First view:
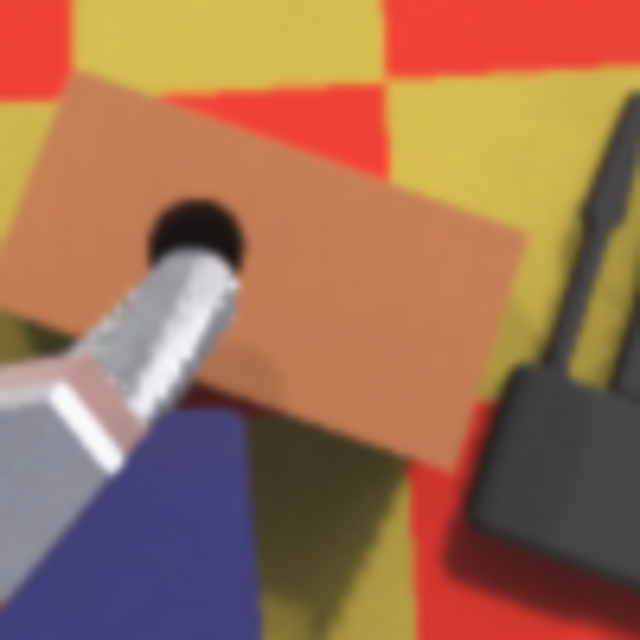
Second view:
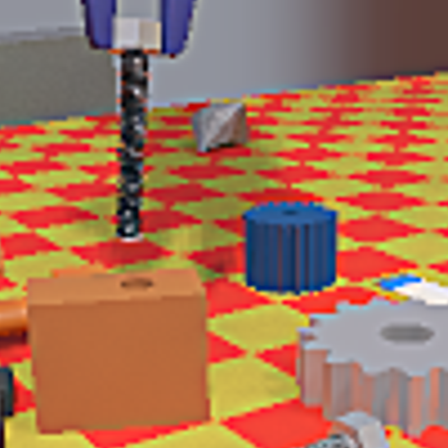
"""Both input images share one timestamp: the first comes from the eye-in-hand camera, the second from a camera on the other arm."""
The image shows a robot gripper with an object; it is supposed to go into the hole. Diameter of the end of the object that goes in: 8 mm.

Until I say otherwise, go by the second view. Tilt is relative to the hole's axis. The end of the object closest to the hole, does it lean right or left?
It leans left.
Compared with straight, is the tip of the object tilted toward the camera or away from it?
The tip is tilted 16.0° toward the camera.
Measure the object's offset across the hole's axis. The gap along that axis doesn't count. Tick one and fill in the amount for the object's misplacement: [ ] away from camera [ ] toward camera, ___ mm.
Away from camera, 4.0 mm
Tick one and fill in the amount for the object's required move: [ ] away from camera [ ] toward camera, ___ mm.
Toward camera, 4.0 mm
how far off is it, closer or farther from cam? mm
farther, 4.0 mm
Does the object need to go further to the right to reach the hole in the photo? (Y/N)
Y
